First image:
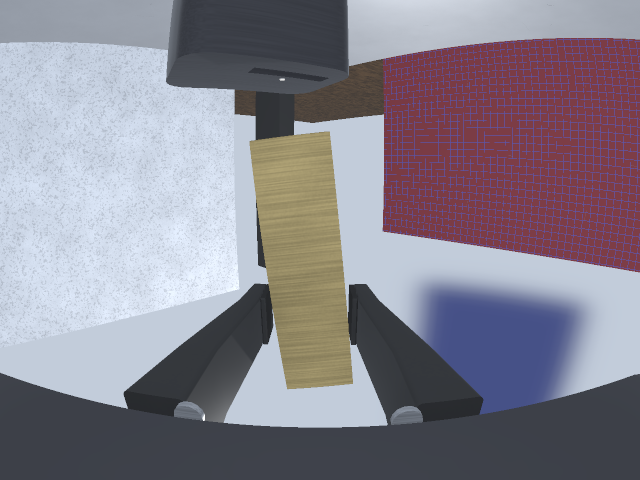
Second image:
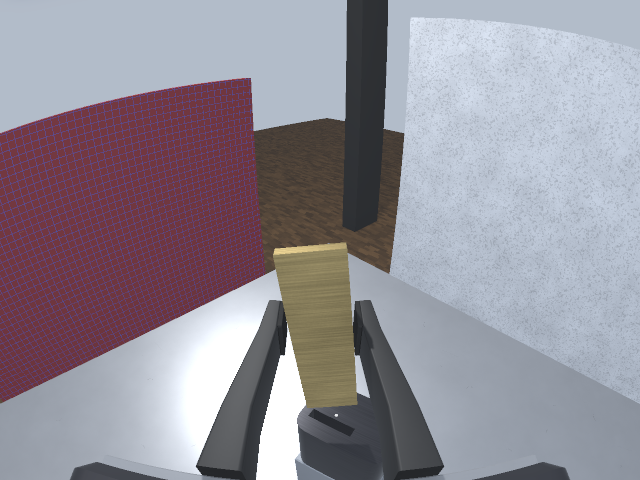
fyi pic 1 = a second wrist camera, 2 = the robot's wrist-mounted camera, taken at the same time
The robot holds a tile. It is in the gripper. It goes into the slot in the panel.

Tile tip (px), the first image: (289, 136)
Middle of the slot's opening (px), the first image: (289, 74)
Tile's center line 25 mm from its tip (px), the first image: (297, 208)
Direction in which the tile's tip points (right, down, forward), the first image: [-0.11, -0.97, -0.22]
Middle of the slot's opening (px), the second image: (331, 422)
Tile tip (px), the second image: (332, 403)
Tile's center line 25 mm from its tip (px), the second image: (328, 375)
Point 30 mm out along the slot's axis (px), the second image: (332, 395)
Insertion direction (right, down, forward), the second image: [0.00, 0.87, 0.50]
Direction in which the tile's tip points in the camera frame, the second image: [0.11, 0.87, 0.47]
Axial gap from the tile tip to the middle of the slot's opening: 21.8 mm
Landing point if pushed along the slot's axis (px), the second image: (331, 422)
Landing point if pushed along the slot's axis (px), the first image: (290, 74)

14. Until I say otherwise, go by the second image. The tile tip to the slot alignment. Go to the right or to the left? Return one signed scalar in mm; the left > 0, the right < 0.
-0.1

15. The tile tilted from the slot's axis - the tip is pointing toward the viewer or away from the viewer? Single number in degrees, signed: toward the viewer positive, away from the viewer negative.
1

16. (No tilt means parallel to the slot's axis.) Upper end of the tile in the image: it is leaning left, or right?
left

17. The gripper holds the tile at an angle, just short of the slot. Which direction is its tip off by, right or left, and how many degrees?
Right, 6 degrees

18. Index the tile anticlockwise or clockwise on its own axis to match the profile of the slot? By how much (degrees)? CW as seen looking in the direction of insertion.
Clockwise, 32 deg

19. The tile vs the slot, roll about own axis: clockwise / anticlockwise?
Anticlockwise
